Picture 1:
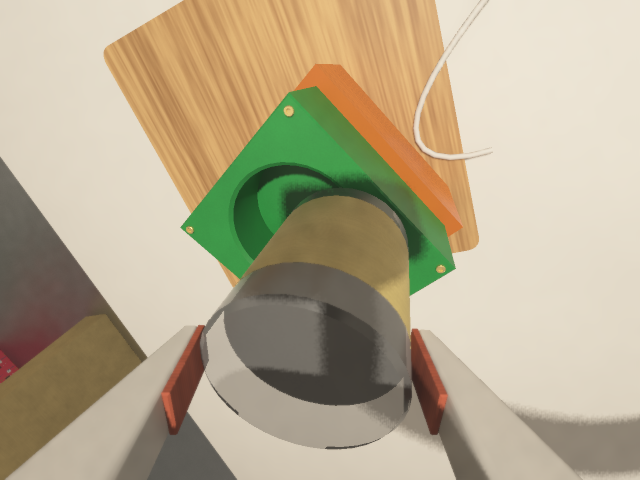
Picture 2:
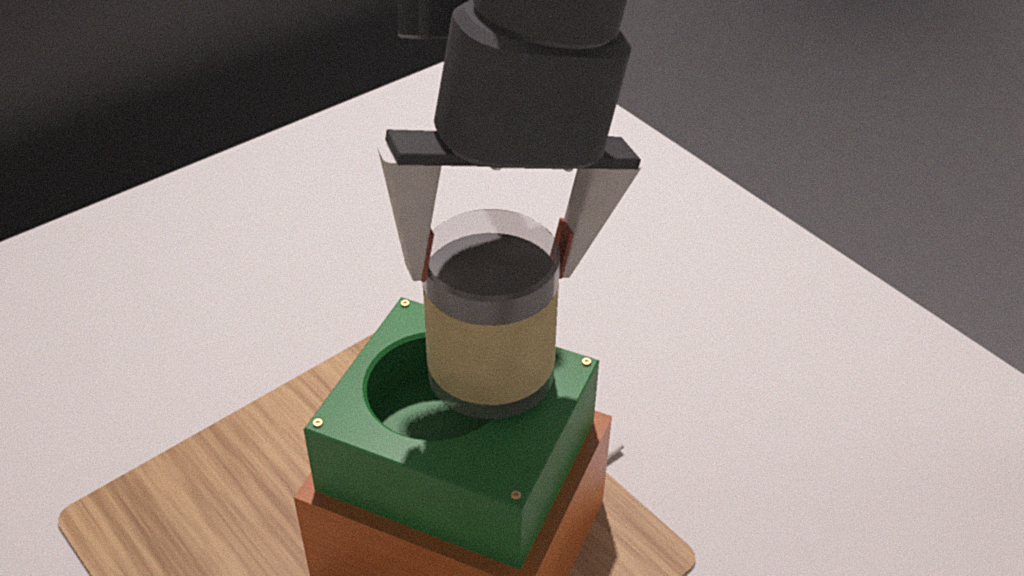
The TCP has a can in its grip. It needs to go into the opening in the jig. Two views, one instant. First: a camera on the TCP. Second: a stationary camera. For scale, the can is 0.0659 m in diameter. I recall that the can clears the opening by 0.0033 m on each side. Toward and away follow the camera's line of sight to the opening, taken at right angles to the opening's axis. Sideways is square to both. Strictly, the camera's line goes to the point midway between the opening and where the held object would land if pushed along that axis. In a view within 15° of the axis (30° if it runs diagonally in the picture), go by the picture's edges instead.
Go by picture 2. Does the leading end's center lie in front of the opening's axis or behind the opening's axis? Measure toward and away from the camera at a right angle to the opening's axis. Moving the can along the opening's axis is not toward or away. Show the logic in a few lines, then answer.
Picture 2: leading end at (491, 372), opening at (435, 383)
Picture 1: leading end at (344, 245), opening at (293, 230)
Let g be the gap along the axis, d the offset away from picture 2's camera, and s the offset to the right in picture 2
s ≈ 29.1 mm
In picture 2 it looks 3.7 mm out along the axis: 0.67 g + 0.75 d - 0.03 s = 3.7
In picture 1 it looks -8.9 mm out along the axis: 0.54 g - 0.81 d - 0.22 s = -8.9
Solving: g = 1.9 mm, d = 4.4 mm
Answer: behind

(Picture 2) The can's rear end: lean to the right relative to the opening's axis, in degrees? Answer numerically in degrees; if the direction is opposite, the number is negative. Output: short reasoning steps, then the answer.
Leading end at (491, 372)
50 mm back along its center line: (490, 304)
If it were straight, that would be at (490, 304)
The difference has a component of 0.0 px to the left
At about 2.02 px/mm, that's 0.0 / 2.02 = 0.0 mm
Its rear end leans asin(0.0 / 50) = 0° that way
Answer: 0
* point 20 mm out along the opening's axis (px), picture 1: (280, 249)
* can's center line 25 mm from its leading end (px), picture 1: (336, 271)
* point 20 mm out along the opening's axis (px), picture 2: (434, 357)
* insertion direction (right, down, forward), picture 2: [-0.01, 0.73, 0.68]
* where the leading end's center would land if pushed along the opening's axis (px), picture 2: (491, 375)
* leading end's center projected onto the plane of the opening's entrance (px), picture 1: (345, 243)
